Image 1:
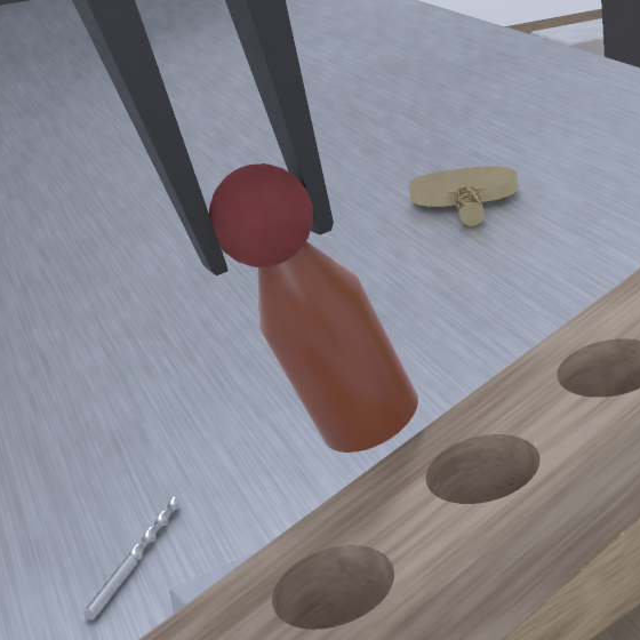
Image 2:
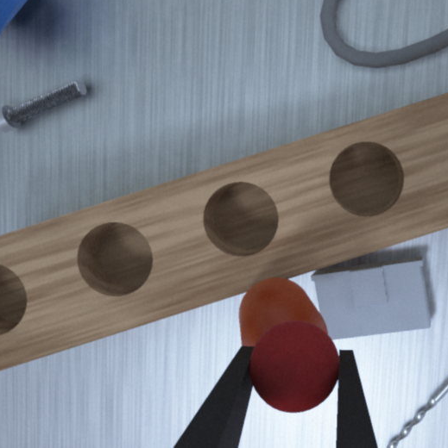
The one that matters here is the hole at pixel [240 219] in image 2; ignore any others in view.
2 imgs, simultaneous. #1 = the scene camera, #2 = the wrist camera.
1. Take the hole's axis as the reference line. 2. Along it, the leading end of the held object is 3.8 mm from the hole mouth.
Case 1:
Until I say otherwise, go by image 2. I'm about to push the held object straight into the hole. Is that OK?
No. Swing the held object's tail end 11° to the left, pivoting on its leading end. Shift the held object 11.0 mm to the left and 29.1 mm toward the top of the picture. Then guide it straight in.

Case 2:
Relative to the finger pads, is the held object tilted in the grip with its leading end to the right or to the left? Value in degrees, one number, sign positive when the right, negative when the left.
-11
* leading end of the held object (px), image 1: (370, 417)
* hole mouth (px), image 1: (482, 468)
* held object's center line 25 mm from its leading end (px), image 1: (322, 328)
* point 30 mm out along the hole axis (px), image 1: (451, 342)
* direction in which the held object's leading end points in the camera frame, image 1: [0.39, 0.77, 0.51]
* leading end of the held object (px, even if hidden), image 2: (275, 313)
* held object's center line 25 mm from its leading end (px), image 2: (283, 333)
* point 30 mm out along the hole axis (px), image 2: (222, 227)
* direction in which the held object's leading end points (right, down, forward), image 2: [-0.21, -0.07, 0.98]
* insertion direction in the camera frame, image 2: [-0.02, -0.06, 1.00]
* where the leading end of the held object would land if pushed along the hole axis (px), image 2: (276, 310)
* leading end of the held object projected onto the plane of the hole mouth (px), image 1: (374, 431)

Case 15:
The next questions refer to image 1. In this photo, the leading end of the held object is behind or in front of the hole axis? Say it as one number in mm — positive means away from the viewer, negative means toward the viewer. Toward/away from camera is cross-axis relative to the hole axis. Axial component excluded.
24.0
